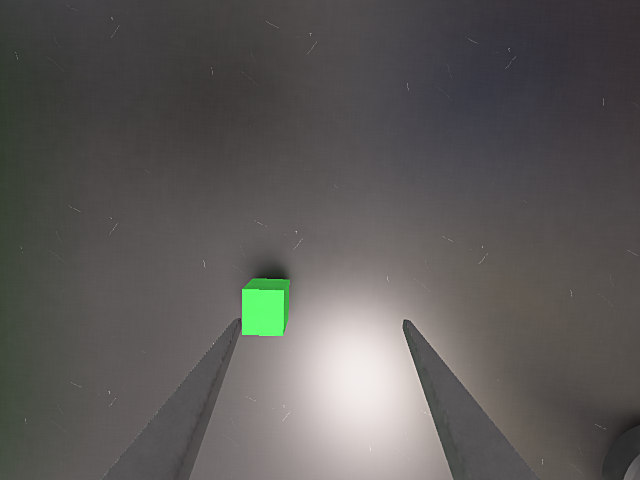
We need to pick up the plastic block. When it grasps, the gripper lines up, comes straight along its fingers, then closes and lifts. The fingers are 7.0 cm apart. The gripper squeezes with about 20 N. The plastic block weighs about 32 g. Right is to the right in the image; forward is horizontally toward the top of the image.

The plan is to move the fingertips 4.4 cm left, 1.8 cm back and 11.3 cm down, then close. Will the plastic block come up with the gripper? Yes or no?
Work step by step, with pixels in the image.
Open fingertips: (227, 291) and (311, 292)
Their height above the table: 0.3 cm
Way in: clear.
The fingers overlap it by 3.4 cm from their tips.
Width at the pads: 3.0 cm
Once gripped, the pads press on it head-on.
Weight: about 32 g
Center of mass: (267, 305)
The pads can hold that.
Answer: Yes

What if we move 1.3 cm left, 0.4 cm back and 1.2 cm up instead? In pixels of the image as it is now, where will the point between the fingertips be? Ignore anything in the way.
(287, 345)

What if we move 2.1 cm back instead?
(321, 368)
